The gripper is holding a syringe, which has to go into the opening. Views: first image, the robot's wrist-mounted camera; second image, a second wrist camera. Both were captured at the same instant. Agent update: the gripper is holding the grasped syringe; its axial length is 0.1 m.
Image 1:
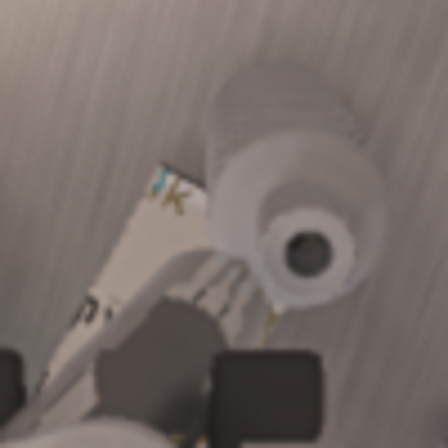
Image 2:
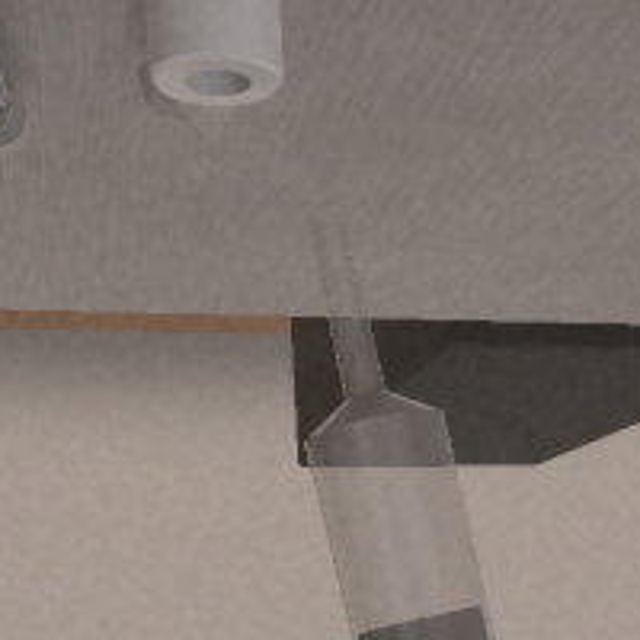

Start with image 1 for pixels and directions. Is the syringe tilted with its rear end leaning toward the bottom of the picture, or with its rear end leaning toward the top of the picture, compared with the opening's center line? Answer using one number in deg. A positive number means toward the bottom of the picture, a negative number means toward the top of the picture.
-1
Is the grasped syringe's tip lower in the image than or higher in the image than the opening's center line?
higher
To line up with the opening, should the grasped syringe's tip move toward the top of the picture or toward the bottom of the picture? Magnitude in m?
0.0009 m down
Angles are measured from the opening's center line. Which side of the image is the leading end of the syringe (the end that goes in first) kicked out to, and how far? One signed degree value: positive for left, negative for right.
-11°
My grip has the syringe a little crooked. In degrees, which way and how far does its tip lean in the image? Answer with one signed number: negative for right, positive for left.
-11°
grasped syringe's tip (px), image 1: (236, 270)
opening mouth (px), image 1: (308, 254)
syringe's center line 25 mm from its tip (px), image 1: (194, 325)
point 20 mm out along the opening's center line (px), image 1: (319, 296)
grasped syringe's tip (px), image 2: (325, 222)
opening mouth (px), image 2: (217, 83)
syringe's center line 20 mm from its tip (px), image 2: (377, 441)
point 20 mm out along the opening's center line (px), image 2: (229, 312)
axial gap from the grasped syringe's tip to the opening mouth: 0.0122 m
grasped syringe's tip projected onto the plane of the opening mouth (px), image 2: (318, 83)
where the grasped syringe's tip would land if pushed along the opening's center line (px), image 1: (234, 246)
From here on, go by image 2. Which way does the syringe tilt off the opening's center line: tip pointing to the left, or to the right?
left
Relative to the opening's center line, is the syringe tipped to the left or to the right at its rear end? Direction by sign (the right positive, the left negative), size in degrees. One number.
11
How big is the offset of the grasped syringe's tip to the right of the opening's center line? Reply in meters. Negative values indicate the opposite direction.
0.0090
